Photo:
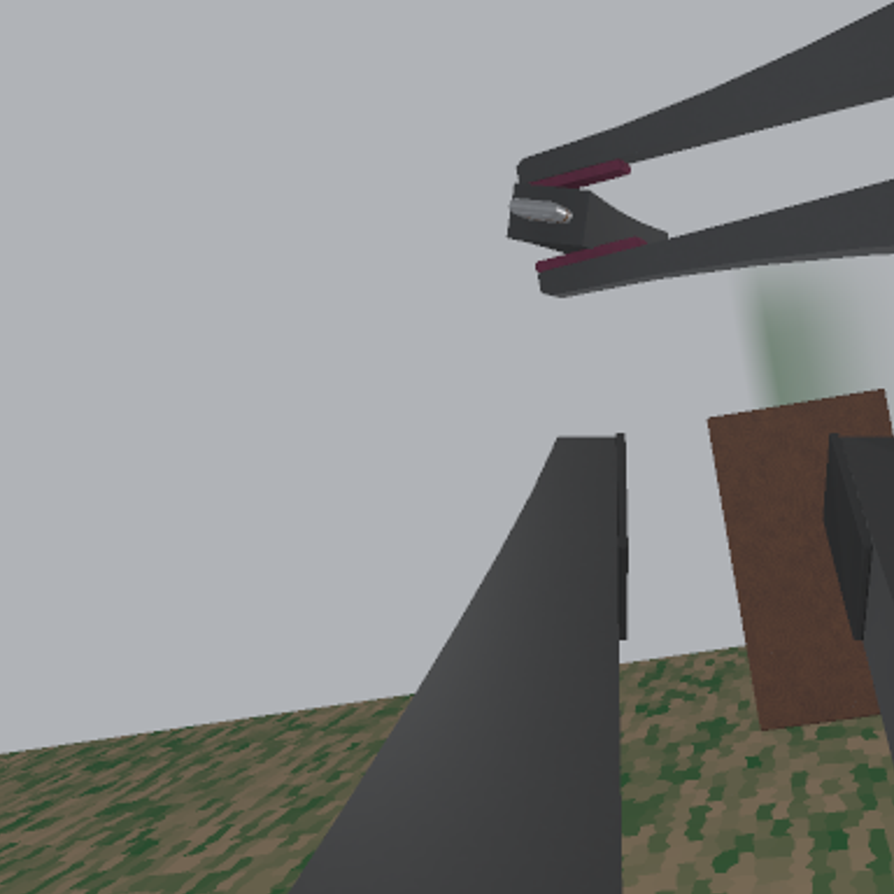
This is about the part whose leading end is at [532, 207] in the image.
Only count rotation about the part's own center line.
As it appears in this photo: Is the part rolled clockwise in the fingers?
yes
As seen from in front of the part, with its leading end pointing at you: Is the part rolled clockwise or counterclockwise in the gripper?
clockwise
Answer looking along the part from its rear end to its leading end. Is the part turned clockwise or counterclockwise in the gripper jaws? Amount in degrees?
counterclockwise, 20 deg
